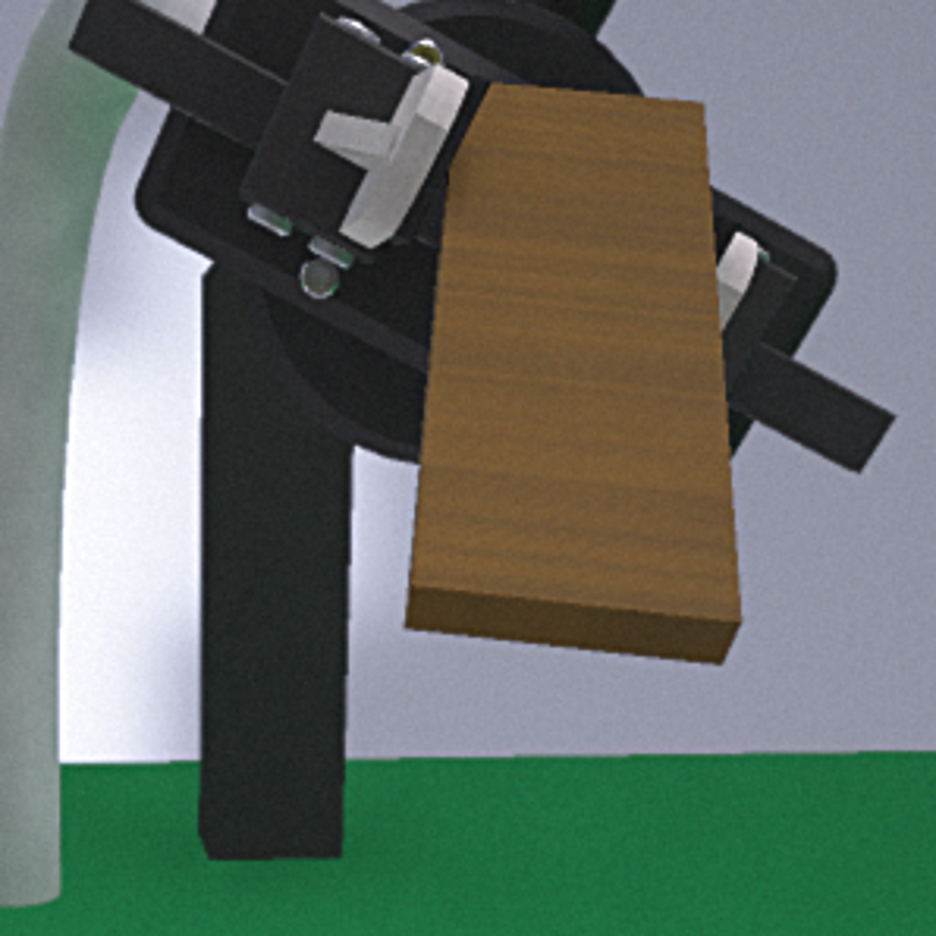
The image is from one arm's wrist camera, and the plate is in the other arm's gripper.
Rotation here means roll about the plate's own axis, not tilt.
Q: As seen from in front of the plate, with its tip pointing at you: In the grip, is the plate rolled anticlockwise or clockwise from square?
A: Anticlockwise
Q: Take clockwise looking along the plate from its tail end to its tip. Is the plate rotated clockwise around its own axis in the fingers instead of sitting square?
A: Yes
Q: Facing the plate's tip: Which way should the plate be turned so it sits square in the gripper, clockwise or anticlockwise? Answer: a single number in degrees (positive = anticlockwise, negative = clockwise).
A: -19.6
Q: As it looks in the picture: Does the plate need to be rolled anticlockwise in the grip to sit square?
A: No
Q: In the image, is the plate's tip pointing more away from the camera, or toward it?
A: Toward
